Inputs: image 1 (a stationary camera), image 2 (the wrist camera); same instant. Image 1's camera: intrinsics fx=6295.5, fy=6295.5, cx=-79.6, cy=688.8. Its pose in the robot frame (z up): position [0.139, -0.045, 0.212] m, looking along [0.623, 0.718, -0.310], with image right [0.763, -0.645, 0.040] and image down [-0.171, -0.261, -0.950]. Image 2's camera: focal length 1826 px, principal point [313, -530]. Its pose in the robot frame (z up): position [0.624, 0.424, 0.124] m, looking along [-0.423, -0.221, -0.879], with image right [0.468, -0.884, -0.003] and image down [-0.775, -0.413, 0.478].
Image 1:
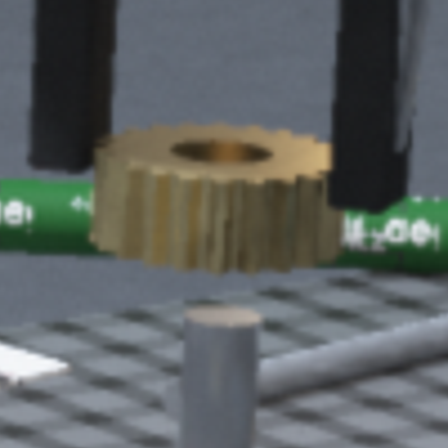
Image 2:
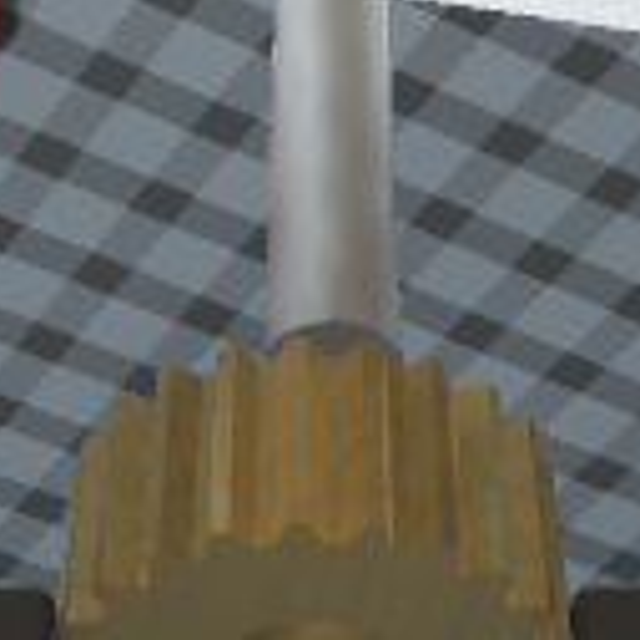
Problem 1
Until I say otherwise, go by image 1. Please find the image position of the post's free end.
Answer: [222, 315]
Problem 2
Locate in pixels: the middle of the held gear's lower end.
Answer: [216, 243]
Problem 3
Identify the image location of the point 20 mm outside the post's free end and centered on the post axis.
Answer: [234, 112]
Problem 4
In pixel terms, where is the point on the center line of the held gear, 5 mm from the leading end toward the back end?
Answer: [219, 192]
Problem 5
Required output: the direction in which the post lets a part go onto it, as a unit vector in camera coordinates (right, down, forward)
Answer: [-0.04, 0.95, 0.31]
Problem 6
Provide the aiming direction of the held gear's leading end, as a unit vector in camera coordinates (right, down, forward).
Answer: [-0.04, 0.95, 0.31]
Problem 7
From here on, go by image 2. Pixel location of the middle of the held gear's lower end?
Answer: [313, 494]
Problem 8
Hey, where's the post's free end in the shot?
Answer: [333, 366]
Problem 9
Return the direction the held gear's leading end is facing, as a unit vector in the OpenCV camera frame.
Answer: [0.00, -0.48, 0.88]
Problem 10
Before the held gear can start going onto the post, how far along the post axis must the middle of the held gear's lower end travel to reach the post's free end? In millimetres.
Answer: 7.1 mm
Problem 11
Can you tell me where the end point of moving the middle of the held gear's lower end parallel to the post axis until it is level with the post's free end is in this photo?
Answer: [313, 367]
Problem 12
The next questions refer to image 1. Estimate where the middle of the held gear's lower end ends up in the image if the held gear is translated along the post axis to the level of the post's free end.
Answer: [212, 314]
